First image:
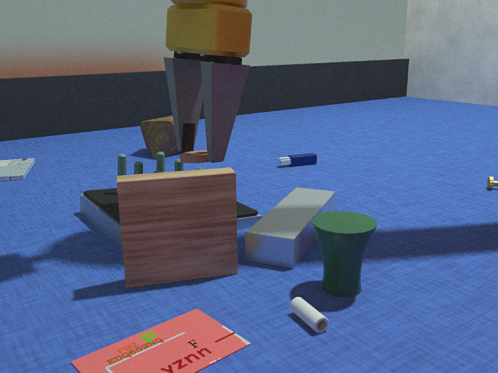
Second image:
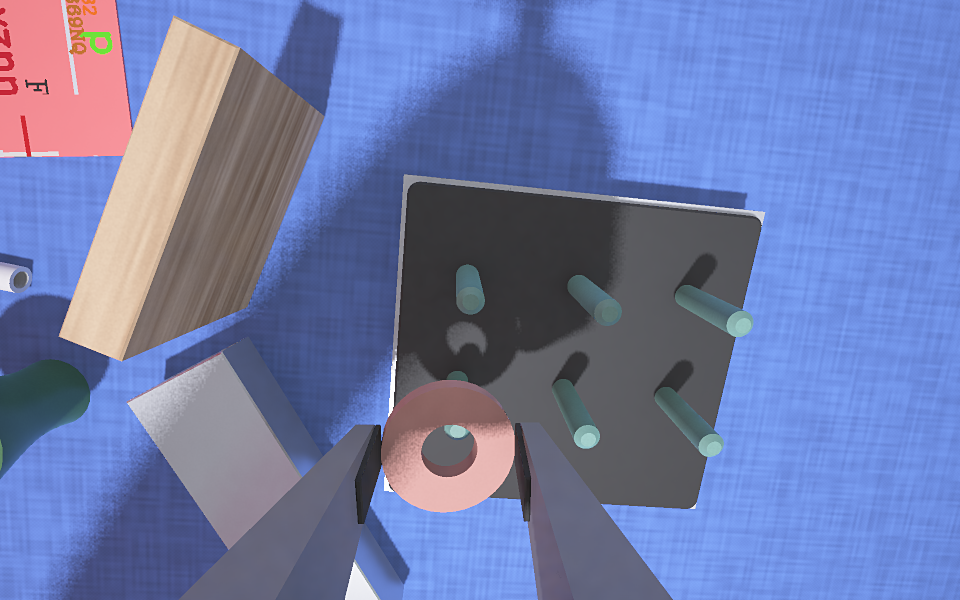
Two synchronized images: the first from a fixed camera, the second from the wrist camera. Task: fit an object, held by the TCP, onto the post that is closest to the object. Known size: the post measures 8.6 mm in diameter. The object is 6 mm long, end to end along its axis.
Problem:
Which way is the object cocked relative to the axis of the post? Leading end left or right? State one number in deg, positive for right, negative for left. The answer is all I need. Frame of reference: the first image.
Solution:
6

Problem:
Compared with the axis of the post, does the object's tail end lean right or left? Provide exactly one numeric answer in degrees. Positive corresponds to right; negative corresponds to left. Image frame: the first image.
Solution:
-6

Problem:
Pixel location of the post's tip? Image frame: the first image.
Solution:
(200, 167)

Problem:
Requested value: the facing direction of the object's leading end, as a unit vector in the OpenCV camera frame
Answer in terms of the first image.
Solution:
[0.06, 0.98, 0.19]

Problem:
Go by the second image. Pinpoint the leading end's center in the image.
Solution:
(447, 441)

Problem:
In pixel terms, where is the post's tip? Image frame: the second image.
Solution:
(457, 431)

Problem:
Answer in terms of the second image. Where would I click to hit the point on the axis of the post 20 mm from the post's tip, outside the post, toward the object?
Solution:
(458, 467)

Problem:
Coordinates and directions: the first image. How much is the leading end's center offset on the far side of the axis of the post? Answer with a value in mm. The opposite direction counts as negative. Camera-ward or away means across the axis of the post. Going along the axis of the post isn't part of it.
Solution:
-3.3

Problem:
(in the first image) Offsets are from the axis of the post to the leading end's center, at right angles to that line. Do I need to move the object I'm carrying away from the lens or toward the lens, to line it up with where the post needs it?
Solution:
I need to move it away from the lens.

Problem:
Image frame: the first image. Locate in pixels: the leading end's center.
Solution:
(201, 159)

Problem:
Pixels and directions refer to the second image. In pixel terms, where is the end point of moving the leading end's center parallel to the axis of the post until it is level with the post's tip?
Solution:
(447, 427)

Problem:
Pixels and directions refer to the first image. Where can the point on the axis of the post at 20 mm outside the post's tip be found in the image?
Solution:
(201, 146)

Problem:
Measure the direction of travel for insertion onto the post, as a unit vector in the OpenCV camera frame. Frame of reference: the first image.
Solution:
[-0.06, 0.97, 0.23]

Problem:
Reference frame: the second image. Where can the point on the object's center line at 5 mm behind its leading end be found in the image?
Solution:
(449, 449)

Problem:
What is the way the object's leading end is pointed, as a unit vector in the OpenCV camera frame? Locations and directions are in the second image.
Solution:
[-0.16, -0.18, 0.97]

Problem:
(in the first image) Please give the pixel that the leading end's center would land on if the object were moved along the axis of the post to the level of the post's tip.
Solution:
(201, 168)
